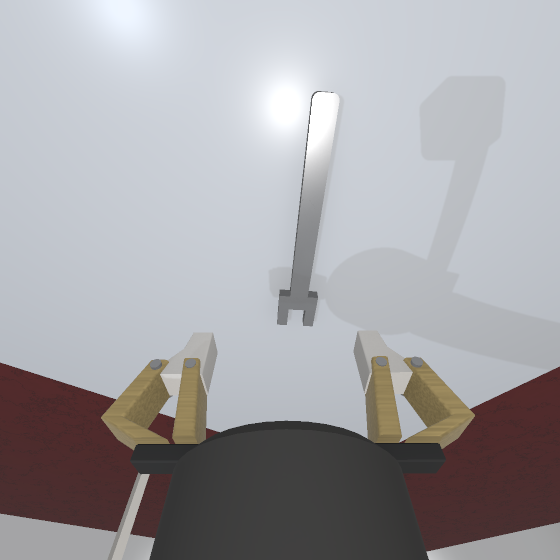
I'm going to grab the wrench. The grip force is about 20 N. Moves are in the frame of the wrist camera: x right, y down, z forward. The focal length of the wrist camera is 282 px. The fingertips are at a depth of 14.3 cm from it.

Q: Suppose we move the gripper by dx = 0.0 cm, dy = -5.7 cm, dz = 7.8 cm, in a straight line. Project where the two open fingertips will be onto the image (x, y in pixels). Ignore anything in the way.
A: [238, 247] and [329, 246]

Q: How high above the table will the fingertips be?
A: -0.9 cm

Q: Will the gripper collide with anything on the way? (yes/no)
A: yes

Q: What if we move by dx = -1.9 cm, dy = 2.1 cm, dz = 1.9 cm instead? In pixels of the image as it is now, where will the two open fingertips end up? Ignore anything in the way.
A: [190, 371] and [314, 370]

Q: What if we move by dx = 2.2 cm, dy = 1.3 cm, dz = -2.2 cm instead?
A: [253, 383] and [419, 382]

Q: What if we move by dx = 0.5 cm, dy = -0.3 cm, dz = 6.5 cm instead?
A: [242, 319] and [338, 318]

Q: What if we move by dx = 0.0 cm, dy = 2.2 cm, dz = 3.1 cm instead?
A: [226, 367] and [341, 366]

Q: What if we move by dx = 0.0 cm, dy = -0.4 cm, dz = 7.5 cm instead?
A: [237, 316] and [329, 315]

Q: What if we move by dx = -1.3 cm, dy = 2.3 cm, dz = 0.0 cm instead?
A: [190, 388] and [330, 386]

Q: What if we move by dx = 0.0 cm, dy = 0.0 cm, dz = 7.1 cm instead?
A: [236, 322] and [330, 321]

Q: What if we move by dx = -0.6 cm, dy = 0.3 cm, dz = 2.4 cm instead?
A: [215, 339] and [335, 338]
